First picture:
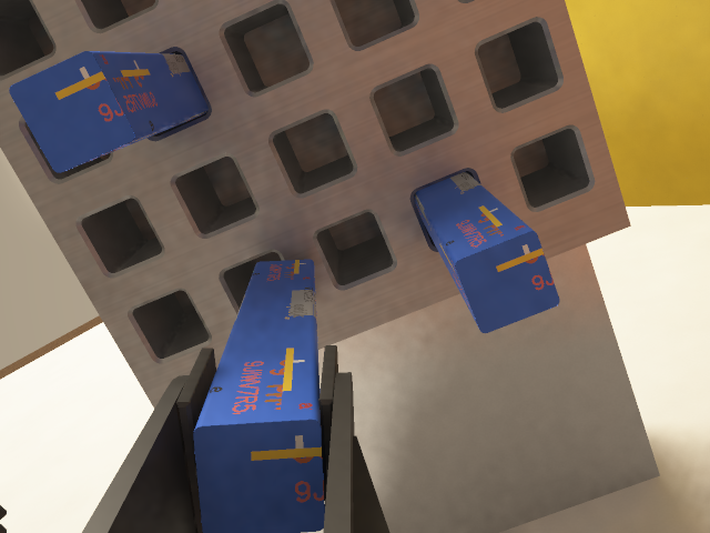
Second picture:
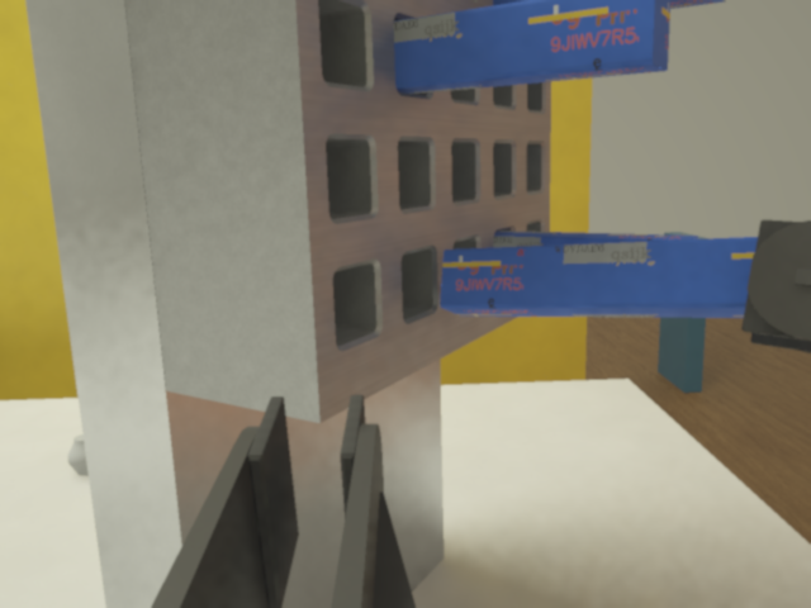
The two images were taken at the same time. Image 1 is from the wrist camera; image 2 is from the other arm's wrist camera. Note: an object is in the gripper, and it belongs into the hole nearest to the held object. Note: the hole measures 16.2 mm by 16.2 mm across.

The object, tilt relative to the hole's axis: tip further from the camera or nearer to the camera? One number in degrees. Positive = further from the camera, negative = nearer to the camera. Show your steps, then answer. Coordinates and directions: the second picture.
Tip at x=453, y=283
50 mm back along its center line: x=658, y=280
If it were straight, that would be at x=655, y=298
The difference has a component of 2.8 px further from the camera
At about 0.89 px/mm, that's 2.8 / 0.89 = 3.1 mm
Its tail end leans asin(3.1 / 50) = 4° that way, so its tip points nearer to the camera
Answer: -4
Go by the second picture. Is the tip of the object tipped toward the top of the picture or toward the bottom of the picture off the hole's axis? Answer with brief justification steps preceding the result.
Tip at x=453, y=283
50 mm back along its center line: x=658, y=280
If it were straight, that would be at x=655, y=298
The difference has a component of 18.2 px toward the top of the picture
At about 4.49 px/mm, that's 18.2 / 4.49 = 4.1 mm
Its tail end leans asin(4.1 / 50) = 5° that way, so its tip points toward the bottom of the picture
Answer: Down
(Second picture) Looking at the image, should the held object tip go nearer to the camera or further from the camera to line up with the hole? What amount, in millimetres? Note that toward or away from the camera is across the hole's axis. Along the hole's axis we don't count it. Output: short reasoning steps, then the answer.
The second picture: tip at x=453, y=283, hole at x=420, y=283
The first picture: tip at x=286, y=288, hole at x=261, y=289
Let g be the gap along the axis, d the offset away from the second picture's camera, and s the offset downward in the second picture
s ≈ -0.6 mm
In the second picture it looks 8.4 mm out along the axis: 0.87 g + 0.49 d = 8.4
In the first picture it looks 6.0 mm across the axis (right is positive): 0.86 d + 0.52 s = 6.0
Solving: g = 5.5 mm, d = 7.3 mm
Answer: Nearer, 7.3 mm
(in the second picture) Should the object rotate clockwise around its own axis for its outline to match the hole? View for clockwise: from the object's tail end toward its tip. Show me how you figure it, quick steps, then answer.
Across its tip, its midline runs from x=451, y=312 to x=455, y=255
Matched to the hole, that would run from x=455, y=311 to x=451, y=255
So it's rolled about 21° clockwise
Answer: No
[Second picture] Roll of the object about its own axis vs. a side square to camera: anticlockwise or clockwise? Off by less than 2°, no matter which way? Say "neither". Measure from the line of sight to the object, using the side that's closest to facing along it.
Clockwise
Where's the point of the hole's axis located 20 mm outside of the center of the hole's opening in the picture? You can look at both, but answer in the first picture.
x=251, y=318
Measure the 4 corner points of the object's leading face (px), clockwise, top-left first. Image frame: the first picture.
x=255, y=261, x=313, y=259, x=316, y=314, x=259, y=317
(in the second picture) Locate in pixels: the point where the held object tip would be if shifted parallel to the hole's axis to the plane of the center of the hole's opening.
x=434, y=282
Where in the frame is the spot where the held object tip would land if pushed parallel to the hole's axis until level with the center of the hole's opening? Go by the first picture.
x=287, y=281
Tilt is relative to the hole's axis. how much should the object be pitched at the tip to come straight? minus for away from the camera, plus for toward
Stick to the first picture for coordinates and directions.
+6°
